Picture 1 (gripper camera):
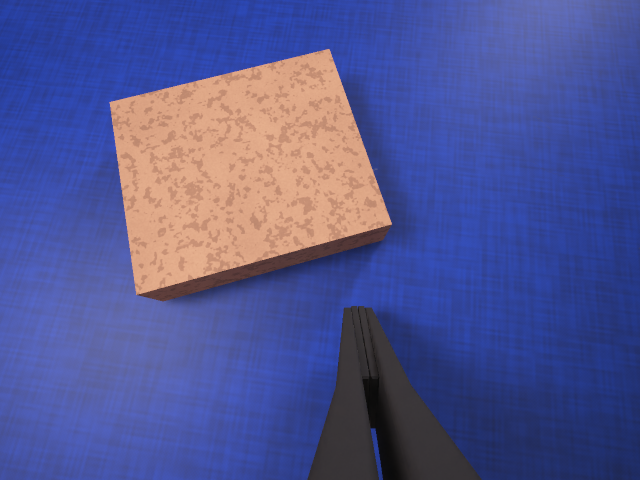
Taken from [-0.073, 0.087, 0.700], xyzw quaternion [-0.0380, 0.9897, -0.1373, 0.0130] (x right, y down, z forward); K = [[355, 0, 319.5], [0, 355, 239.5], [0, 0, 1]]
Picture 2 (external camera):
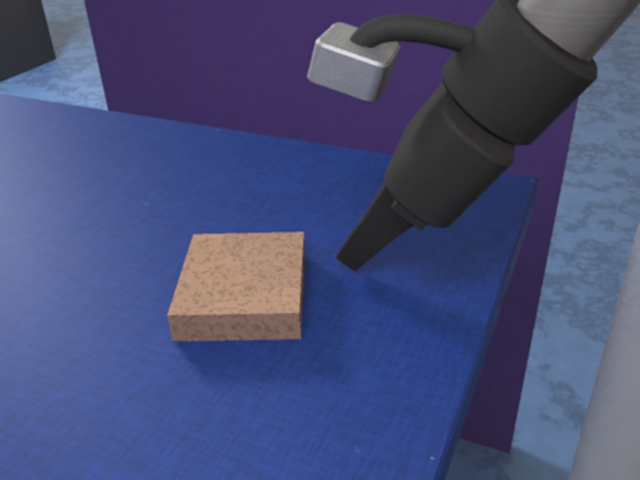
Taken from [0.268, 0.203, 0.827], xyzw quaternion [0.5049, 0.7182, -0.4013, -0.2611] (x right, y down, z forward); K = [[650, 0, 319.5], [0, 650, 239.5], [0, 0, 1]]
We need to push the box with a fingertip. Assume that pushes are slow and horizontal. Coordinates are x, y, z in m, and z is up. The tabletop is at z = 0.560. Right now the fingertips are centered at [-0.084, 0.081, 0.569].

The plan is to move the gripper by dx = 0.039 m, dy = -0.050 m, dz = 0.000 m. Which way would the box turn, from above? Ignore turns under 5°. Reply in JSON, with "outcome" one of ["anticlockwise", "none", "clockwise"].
{"outcome": "none"}

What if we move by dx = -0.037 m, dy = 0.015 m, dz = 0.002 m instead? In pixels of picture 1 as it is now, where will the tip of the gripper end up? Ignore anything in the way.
[464, 381]

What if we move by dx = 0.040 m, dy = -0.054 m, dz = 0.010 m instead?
[258, 169]

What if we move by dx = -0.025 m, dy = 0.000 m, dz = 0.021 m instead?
[447, 331]

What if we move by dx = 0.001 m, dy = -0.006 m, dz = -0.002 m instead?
[355, 310]

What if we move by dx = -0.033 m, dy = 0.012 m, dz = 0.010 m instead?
[462, 371]

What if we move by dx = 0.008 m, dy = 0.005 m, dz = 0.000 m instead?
[334, 338]
